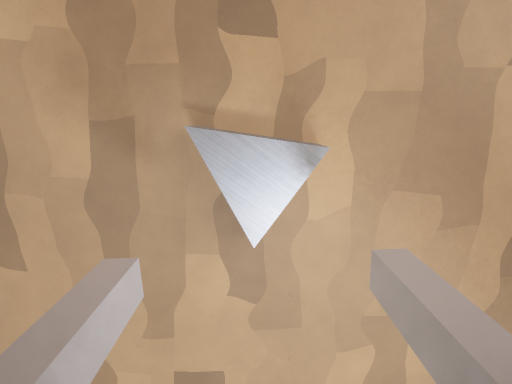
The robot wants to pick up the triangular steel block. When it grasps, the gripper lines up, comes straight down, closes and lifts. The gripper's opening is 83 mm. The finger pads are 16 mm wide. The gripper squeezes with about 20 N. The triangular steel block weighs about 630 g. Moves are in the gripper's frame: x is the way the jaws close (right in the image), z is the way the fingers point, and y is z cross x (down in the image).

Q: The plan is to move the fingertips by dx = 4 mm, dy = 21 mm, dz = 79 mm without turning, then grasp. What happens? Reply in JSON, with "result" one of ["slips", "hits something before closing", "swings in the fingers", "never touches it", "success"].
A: {"result": "slips"}

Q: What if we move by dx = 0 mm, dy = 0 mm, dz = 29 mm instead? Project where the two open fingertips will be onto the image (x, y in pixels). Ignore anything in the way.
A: (165, 243) and (344, 237)

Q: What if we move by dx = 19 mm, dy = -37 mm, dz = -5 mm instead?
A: (181, 177) and (441, 169)
